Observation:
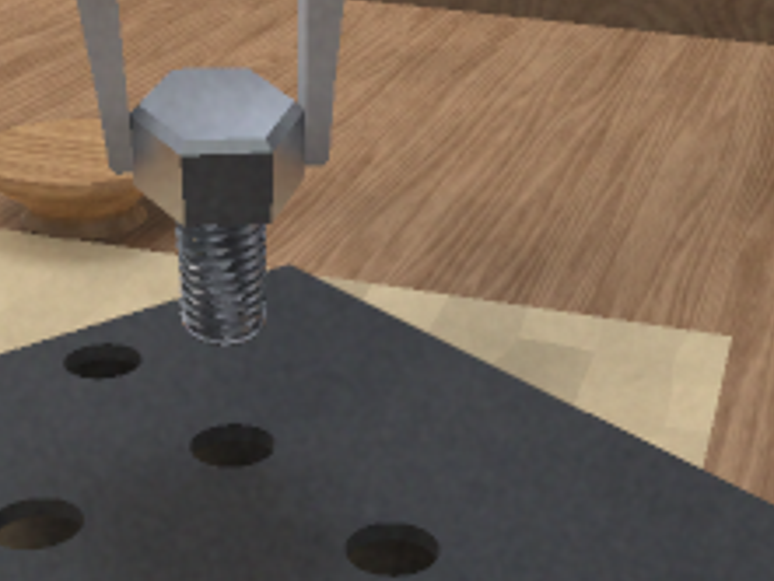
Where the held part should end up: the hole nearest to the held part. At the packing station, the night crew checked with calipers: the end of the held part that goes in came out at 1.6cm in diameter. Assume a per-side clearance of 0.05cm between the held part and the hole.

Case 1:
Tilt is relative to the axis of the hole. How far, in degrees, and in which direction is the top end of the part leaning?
1.5° to the right
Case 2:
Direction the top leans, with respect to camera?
Toward the camera.
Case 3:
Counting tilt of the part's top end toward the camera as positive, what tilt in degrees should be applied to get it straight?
-13.3°
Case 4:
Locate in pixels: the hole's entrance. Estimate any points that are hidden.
(232, 445)
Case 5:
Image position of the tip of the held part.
(224, 321)
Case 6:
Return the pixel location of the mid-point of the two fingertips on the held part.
(218, 161)
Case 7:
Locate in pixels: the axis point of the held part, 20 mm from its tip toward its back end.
(221, 229)
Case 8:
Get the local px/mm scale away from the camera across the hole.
2.5
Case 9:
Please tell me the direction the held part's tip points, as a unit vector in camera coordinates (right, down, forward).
[-0.09, 0.64, 0.76]
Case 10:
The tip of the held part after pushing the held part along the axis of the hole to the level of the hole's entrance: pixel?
(231, 441)
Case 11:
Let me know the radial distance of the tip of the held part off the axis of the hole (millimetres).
1.4
